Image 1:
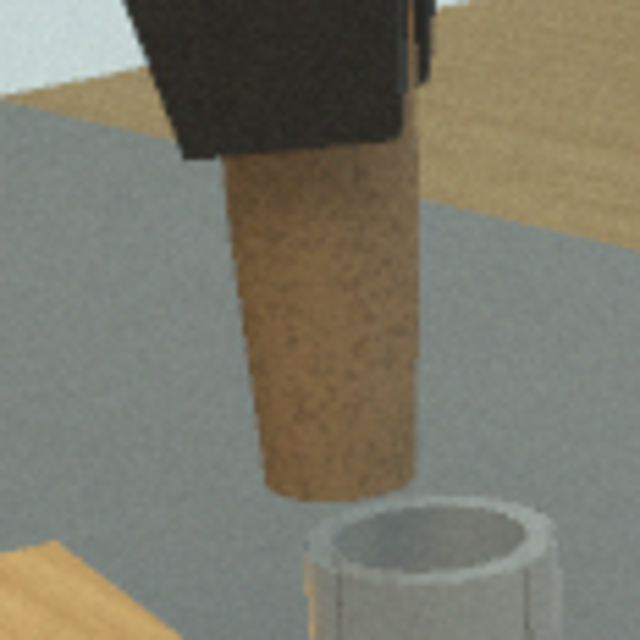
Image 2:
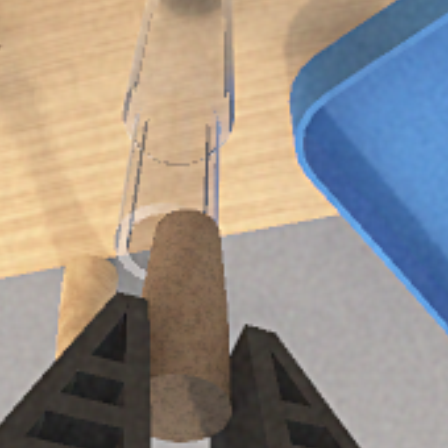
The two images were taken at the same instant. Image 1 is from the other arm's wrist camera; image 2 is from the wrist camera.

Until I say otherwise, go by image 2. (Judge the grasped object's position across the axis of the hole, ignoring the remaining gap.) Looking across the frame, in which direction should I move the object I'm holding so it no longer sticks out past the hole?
To the left.

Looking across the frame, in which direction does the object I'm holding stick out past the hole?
To the right.

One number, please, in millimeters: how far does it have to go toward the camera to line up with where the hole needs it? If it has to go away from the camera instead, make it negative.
-6.0 mm

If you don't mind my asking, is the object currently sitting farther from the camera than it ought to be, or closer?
closer
